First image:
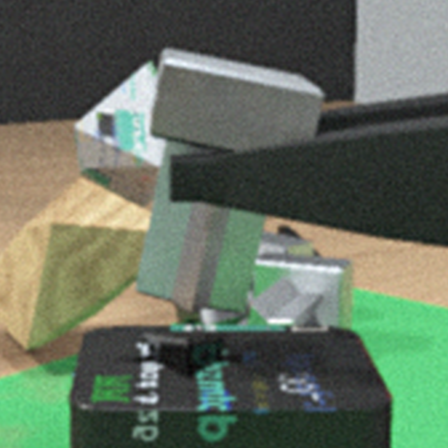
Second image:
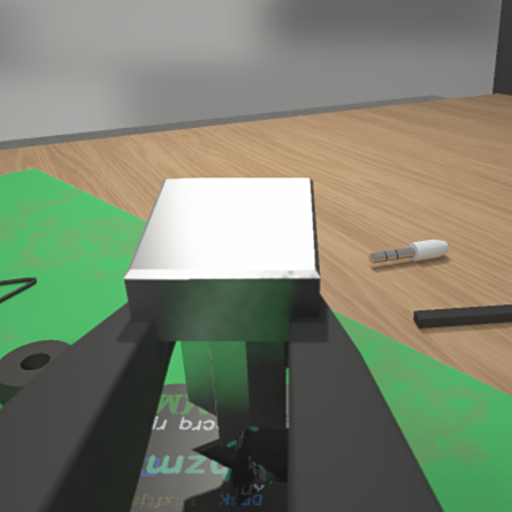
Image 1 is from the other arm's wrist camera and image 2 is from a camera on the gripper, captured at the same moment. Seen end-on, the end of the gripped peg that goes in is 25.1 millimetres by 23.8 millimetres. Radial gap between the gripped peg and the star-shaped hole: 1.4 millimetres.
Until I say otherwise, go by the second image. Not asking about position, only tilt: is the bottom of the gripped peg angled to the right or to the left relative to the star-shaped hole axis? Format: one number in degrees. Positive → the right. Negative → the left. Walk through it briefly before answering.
Bottom at (243,403)
50 mm back along its center line: (231,232)
If it were straight, that would be at (237,208)
The difference has a component of 5.0 px to the left
At about 4.84 px/mm, that's 5.0 / 4.84 = 1.0 mm
Its upper end leans asin(1.0 / 50) = 1° that way, so its bottom points to the right
Answer: 1

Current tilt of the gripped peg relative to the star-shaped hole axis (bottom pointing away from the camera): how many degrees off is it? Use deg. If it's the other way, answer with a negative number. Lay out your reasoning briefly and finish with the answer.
If it were straight, the gripped peg would be seen about 51° from end-on
It's seen about 39° from end-on
Its upper end leans 51 - 39 = 12° nearer to the camera, so its bottom points further from the camera
Answer: 12

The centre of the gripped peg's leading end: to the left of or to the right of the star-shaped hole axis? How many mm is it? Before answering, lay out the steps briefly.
Bottom at (243,403), star-shaped hole at (262,450)
Gap along the axis ≈ 14.2 mm
Pushed straight in, it lands at (244,450)
Its miss has a component of 18.1 px to the left
Scale that way ≈ 4.02 px/mm
Offset = 18.1 / 4.02 = 4.5 mm
Answer: 4.5 mm left

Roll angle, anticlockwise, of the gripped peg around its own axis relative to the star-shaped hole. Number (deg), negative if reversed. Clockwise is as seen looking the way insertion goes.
1

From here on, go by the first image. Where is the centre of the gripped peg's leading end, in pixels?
(188,298)

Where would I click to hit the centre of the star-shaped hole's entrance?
(186,352)

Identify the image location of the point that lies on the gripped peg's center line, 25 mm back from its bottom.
(211,192)

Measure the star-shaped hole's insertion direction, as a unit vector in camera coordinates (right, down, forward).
[0.00, 0.99, 0.16]

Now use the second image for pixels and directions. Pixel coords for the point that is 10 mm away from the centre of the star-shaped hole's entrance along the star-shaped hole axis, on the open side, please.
(261,416)

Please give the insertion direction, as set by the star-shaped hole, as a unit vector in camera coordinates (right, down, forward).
[0.00, 0.96, 0.28]

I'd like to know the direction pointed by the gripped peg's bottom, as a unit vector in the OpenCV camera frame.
[0.00, 0.88, 0.47]

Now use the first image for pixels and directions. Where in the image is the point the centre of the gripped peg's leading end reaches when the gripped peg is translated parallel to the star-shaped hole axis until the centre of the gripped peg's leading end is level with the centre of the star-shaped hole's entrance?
(188,358)
